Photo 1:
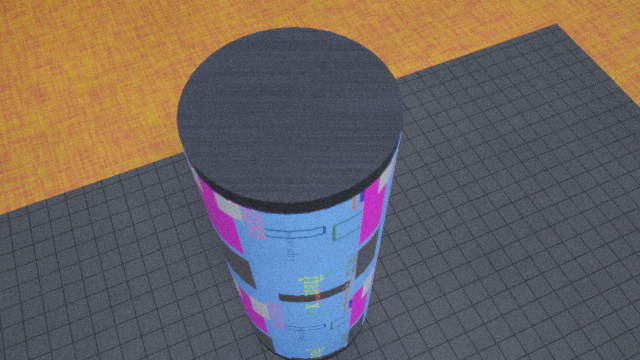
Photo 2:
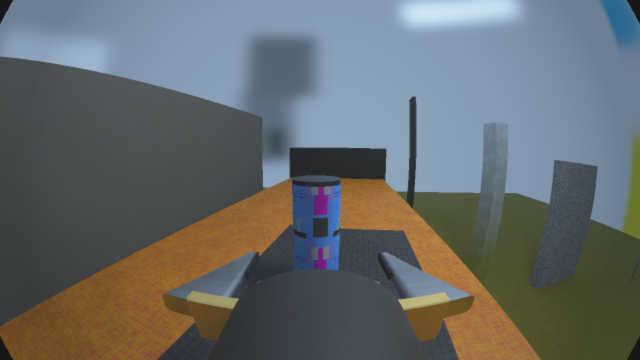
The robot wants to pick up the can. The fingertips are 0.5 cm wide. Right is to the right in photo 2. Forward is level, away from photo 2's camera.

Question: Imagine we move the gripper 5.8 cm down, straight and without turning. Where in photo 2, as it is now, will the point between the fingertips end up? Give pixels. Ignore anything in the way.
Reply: (318, 326)

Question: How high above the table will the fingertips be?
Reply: 4.5 cm

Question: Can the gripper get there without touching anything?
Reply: Yes
